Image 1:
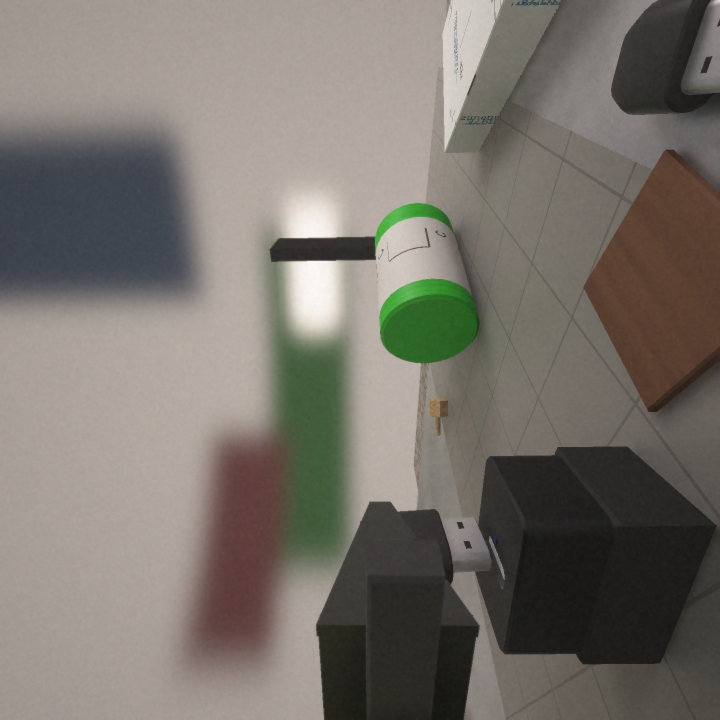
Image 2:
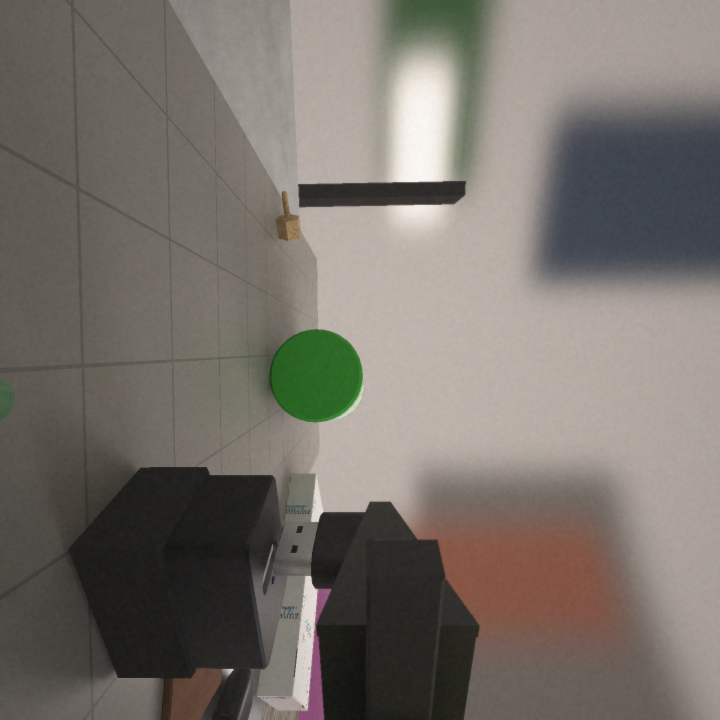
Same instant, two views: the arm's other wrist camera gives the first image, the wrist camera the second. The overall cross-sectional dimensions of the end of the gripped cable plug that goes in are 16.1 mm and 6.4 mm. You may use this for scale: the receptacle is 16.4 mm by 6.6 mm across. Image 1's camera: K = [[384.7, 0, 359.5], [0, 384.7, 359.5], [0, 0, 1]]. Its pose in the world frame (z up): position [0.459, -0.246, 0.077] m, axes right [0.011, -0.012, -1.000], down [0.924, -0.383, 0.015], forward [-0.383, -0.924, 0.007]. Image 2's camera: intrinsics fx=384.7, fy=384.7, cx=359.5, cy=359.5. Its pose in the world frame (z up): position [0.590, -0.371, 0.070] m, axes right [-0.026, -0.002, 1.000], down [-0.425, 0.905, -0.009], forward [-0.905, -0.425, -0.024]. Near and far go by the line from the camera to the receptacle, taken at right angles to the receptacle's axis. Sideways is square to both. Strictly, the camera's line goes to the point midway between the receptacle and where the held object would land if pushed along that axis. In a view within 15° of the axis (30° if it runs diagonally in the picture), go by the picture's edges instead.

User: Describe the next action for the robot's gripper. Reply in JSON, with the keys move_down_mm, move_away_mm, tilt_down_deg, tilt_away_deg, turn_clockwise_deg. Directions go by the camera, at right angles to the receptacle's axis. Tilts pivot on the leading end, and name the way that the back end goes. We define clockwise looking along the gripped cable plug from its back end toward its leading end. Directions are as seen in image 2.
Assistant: {"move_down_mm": 4.4, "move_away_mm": -3.4, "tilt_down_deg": -1, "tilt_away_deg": 3, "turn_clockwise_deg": 0}
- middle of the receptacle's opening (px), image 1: x=493, y=557
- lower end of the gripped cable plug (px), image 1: x=481, y=542
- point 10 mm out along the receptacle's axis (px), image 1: x=457, y=557
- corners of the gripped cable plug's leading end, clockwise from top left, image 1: x=473, y=512, x=492, y=557, x=490, y=574, x=472, y=529
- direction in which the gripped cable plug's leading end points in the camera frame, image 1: [1.00, -0.06, 0.02]
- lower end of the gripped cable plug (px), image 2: x=280, y=547
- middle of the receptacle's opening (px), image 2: x=270, y=564
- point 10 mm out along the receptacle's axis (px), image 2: x=306, y=564
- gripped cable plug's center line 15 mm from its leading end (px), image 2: x=331, y=547
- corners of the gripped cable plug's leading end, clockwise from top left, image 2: x=286, y=518, x=288, y=533, x=274, y=579, x=271, y=562
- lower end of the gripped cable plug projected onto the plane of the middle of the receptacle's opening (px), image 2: x=274, y=547
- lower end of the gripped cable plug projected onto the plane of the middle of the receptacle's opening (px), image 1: x=487, y=541
